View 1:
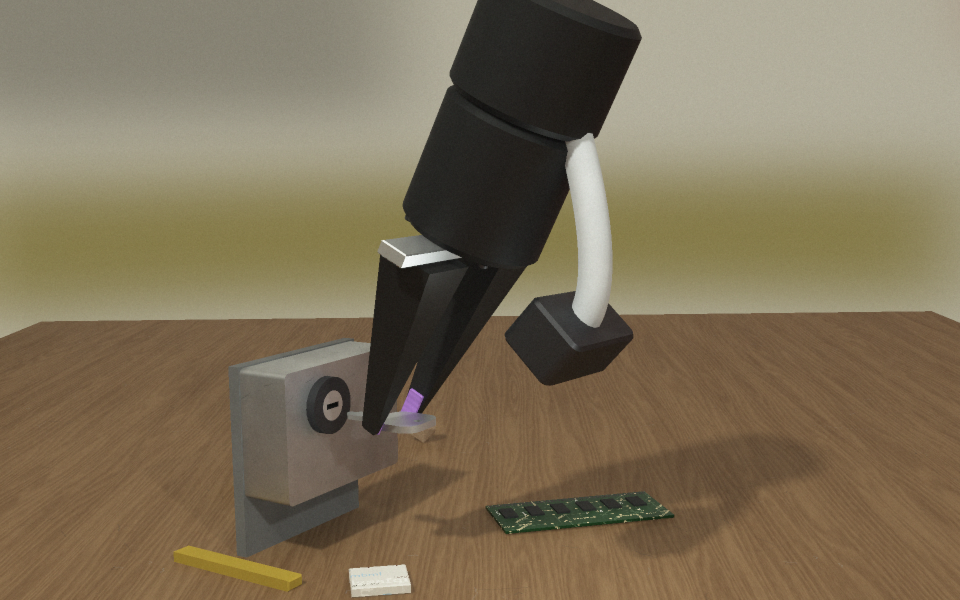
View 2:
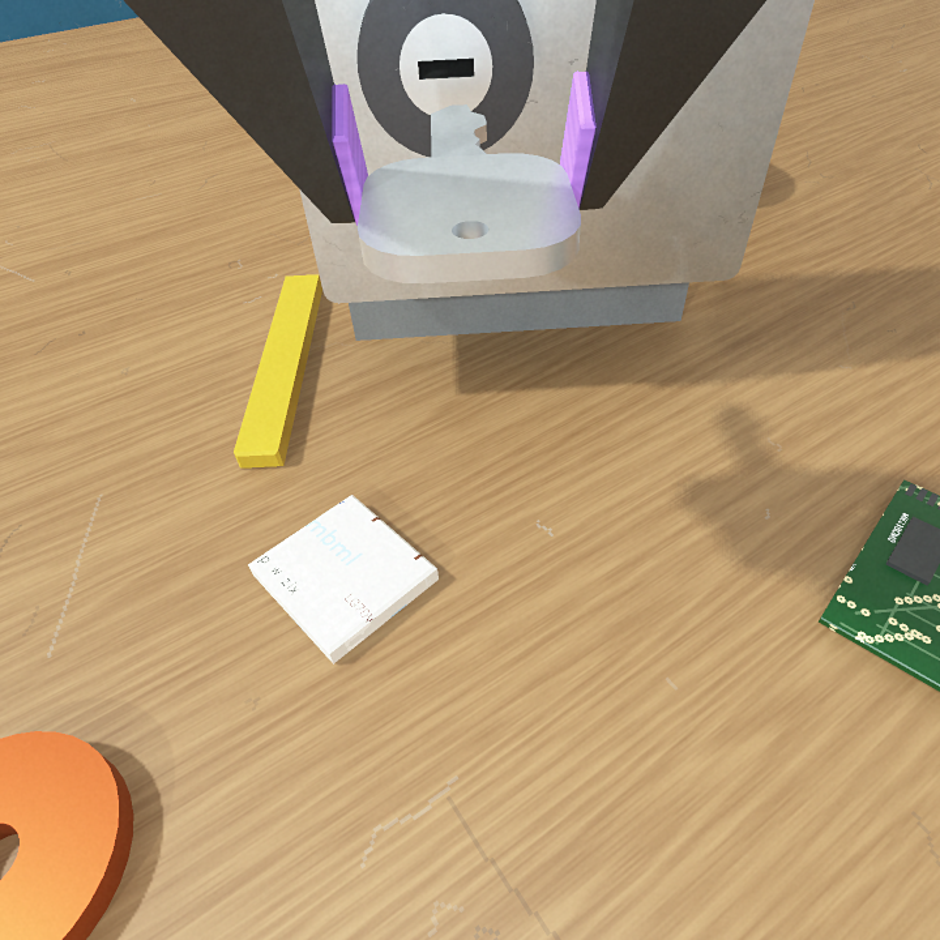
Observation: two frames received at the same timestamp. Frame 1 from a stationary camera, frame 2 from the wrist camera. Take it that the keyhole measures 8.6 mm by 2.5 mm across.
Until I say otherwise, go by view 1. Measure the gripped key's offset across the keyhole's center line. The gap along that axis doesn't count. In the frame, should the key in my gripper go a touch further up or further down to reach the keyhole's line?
up
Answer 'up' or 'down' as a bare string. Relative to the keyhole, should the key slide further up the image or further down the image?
up
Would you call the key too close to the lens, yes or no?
No
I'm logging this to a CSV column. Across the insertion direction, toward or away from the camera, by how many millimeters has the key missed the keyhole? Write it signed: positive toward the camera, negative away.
-2.5
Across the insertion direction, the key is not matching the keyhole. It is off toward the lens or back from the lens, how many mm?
Back from the lens, 2.5 mm.
